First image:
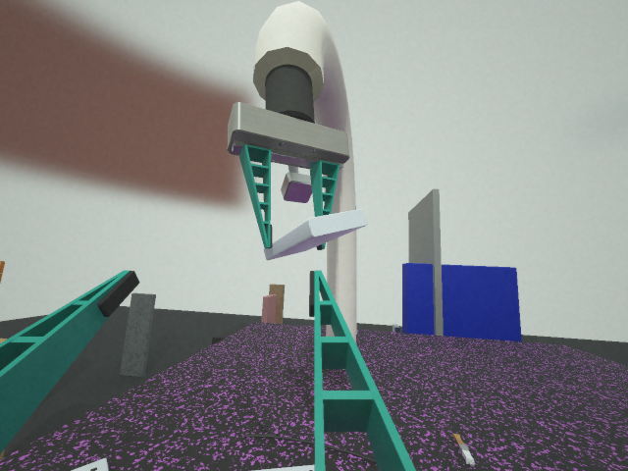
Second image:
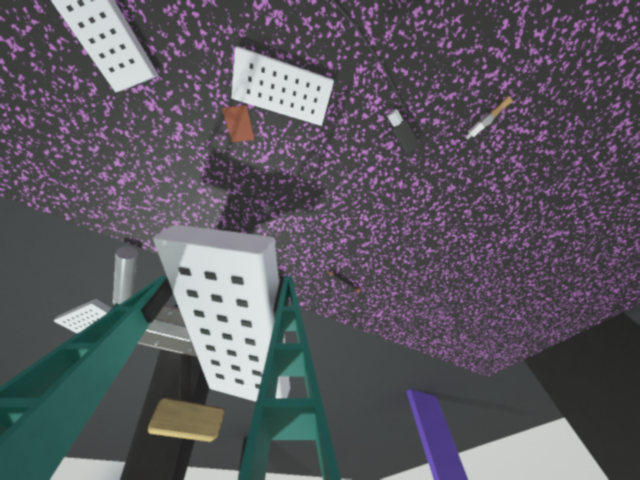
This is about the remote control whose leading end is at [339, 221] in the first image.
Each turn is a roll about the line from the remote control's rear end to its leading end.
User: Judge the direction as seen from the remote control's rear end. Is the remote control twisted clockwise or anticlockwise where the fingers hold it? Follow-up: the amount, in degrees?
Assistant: clockwise, 14.0°

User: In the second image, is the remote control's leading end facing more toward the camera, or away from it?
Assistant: away

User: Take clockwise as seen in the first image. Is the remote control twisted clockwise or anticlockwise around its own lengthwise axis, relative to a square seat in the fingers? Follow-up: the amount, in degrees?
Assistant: anticlockwise, 14.0°
